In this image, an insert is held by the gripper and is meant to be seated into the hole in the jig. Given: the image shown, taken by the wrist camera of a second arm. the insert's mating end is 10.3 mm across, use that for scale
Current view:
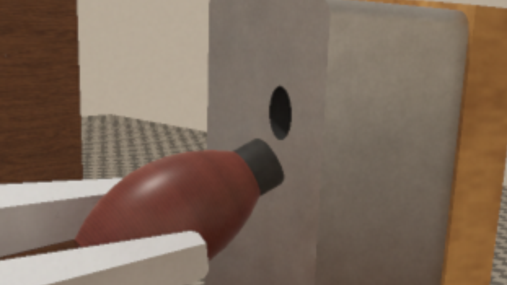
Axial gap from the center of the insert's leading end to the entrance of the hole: 10 mm
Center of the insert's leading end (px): (269, 160)
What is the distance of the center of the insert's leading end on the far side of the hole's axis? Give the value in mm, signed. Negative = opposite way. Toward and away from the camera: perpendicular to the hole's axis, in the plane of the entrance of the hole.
-17
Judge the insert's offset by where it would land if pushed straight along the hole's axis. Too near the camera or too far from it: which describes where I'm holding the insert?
Too near the camera.
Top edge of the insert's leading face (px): (258, 138)
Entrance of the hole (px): (280, 113)
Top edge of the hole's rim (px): (279, 85)
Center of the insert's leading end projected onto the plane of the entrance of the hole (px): (316, 159)
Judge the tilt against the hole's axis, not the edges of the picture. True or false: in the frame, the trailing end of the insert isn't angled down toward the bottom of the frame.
False
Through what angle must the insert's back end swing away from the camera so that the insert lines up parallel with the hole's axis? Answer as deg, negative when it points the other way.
-2
